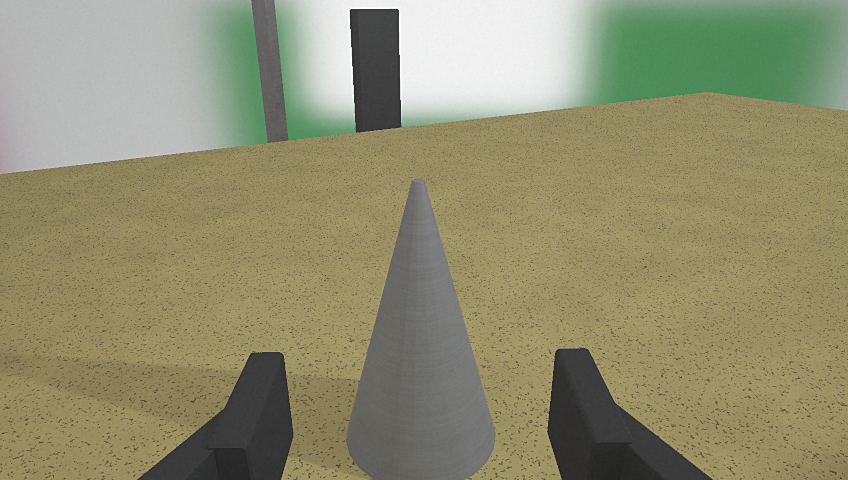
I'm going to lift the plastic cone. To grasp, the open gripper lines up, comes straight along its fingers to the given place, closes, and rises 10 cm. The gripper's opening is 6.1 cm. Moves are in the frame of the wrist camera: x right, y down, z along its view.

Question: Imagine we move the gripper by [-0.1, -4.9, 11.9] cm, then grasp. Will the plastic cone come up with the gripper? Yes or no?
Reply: No

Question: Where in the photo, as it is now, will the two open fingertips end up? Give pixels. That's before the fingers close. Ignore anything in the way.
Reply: [351, 210] and [488, 209]

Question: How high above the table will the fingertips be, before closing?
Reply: 13.2 cm
